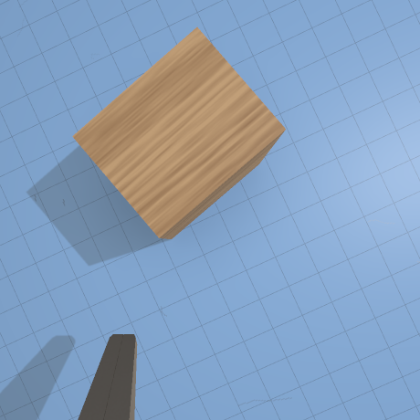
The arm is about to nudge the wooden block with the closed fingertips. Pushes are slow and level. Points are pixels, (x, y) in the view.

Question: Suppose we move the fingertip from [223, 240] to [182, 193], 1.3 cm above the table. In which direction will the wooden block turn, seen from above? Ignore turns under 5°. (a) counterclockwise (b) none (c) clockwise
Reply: c
